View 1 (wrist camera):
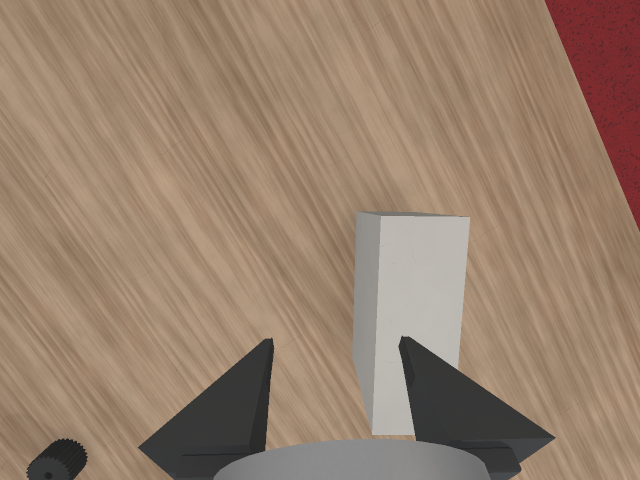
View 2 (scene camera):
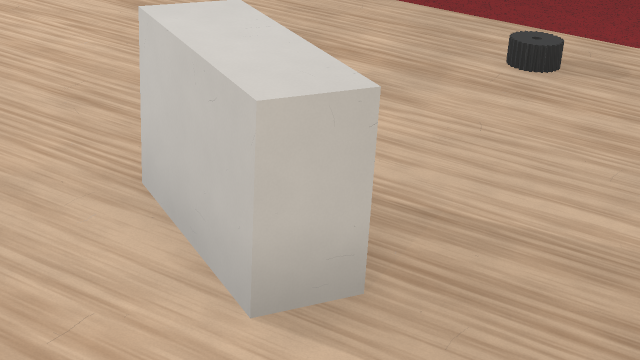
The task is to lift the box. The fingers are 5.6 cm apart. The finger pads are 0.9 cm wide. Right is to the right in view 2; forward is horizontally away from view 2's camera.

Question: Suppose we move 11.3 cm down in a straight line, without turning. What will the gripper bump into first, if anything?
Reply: The box
